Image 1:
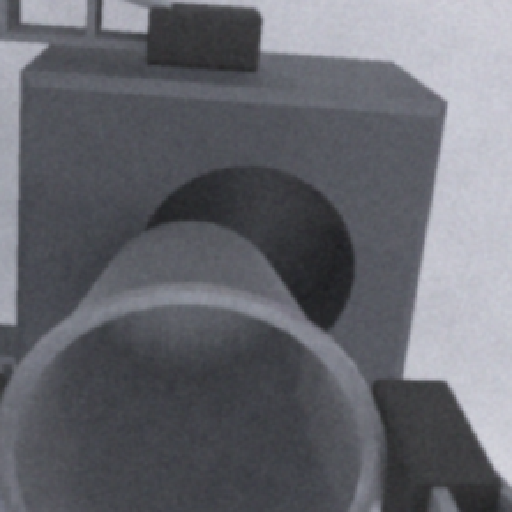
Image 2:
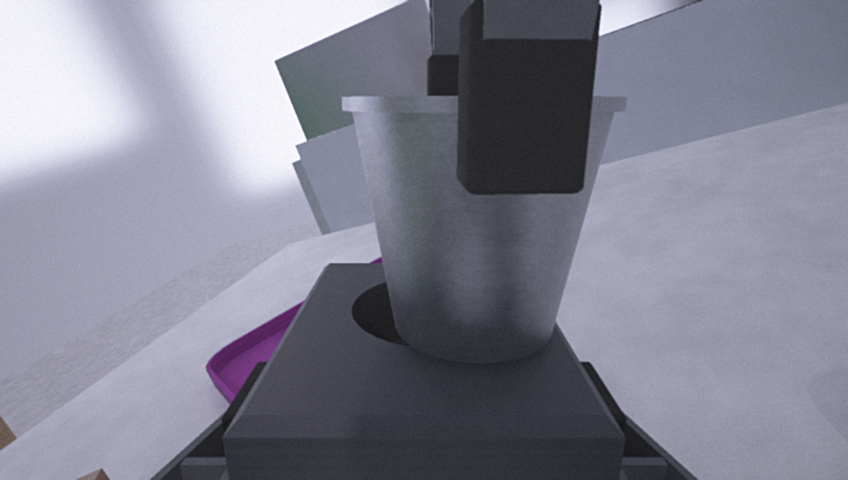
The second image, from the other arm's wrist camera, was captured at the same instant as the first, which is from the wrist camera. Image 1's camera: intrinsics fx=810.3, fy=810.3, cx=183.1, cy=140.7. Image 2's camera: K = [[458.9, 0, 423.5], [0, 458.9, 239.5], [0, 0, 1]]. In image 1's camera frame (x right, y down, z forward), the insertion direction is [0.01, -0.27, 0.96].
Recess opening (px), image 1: (245, 270)
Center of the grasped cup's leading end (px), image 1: (189, 306)
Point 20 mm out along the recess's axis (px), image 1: (254, 332)
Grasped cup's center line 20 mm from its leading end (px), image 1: (188, 373)
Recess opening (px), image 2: (436, 305)
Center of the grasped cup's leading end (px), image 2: (472, 321)
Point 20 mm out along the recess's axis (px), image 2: (436, 211)
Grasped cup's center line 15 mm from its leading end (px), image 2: (474, 246)
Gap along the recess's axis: 0.6 mm
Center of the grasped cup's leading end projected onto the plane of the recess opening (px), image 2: (472, 324)
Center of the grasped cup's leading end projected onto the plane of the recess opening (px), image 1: (189, 304)
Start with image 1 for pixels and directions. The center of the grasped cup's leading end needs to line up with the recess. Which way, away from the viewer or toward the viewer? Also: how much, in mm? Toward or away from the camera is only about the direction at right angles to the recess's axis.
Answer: 5.5 mm toward
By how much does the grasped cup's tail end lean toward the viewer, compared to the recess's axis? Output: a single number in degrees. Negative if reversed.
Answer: 0
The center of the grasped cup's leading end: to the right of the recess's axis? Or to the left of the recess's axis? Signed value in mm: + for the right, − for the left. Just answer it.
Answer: -9.2
